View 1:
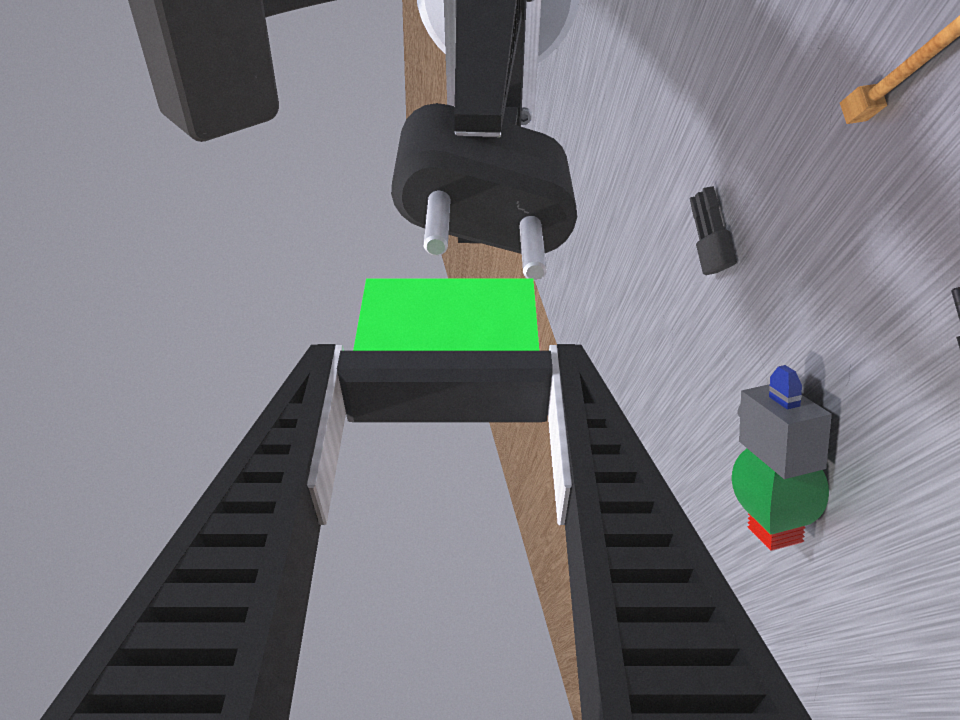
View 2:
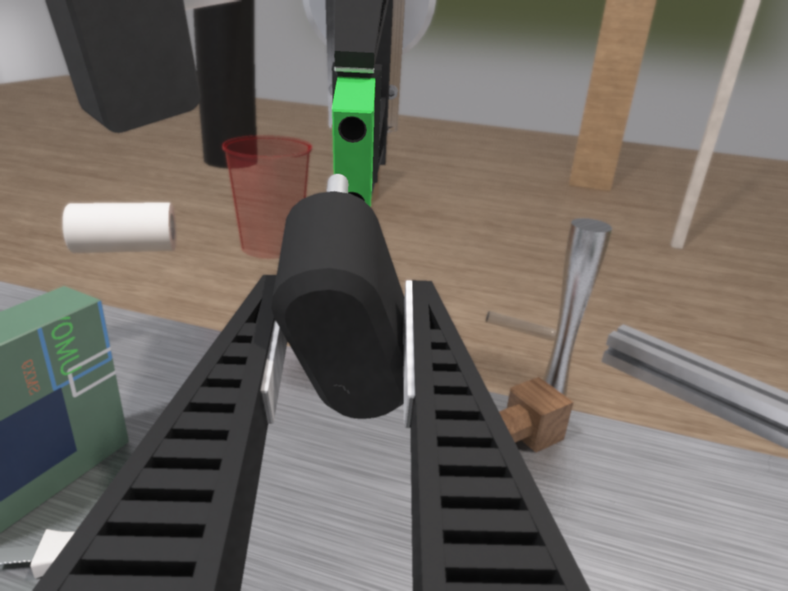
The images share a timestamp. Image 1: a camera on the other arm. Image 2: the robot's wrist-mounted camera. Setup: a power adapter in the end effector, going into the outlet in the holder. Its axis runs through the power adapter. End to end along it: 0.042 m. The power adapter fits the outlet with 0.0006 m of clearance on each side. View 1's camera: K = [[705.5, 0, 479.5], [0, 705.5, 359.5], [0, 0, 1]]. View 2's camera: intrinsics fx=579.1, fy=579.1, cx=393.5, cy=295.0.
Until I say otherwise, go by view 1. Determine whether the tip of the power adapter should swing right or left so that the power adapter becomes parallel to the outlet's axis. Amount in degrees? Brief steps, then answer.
Tip at (486, 260)
30 mm back along its center line: (485, 178)
If it were straight, that would be at (485, 173)
The difference has a component of 0.0 px left
At about 4.7 px/mm, that's 0.0 / 4.7 = 0.0 mm
Its tail end leans asin(0.0 / 30) = 0° that way
Final answer: 0°
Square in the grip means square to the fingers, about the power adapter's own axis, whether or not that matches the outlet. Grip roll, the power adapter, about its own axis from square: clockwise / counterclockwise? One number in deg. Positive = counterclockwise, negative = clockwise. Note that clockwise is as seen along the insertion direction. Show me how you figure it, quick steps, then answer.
Across its tip, its midline runs from (424, 244) to (545, 275)
Square in the fingers, that would run from (422, 260) to (549, 260)
So it's rolled about 17° counterclockwise
Final answer: 17
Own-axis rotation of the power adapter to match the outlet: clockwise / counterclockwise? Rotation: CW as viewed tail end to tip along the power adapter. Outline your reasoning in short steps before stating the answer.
Across its tip, its midline runs from (424, 244) to (545, 275)
Matched to the outlet, that would run from (422, 260) to (549, 260)
So it's rolled about 17° counterclockwise
Final answer: clockwise
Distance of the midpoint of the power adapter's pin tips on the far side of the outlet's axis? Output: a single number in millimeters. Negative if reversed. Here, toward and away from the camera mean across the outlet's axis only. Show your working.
View 1: tip at (486, 260), outlet at (450, 297)
View 2: tip at (351, 217), outlet at (352, 167)
Let g be the gap along the axis, d the offset away from view 1's camera, and s the offset to the right in view 1
s ≈ 6.2 mm
In view 1 it looks 7.0 mm out along the axis: 0.65 g - 0.76 d + 0.03 s = 7.0
In view 2 it looks 0.9 mm across the axis (right is positive): 0.99 d + 0.12 s = 0.9
Solving: g = 10.7 mm, d = 0.2 mm
Final answer: 0.2
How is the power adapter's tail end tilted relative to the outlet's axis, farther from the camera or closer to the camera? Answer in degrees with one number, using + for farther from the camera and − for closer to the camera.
2
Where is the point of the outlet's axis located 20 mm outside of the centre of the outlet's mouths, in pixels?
(453, 229)
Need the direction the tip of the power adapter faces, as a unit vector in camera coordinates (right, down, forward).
[0.00, 0.68, -0.73]
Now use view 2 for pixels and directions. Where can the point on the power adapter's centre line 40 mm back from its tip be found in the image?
(347, 351)
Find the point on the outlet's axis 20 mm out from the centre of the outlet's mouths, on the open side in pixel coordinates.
(347, 218)
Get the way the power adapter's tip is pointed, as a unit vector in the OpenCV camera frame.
[-0.04, -0.68, 0.73]
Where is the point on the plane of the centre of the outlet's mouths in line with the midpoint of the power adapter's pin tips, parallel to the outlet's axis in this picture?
(353, 190)
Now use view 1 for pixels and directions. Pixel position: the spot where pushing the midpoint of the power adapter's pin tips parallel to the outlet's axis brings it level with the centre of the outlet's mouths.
(486, 298)
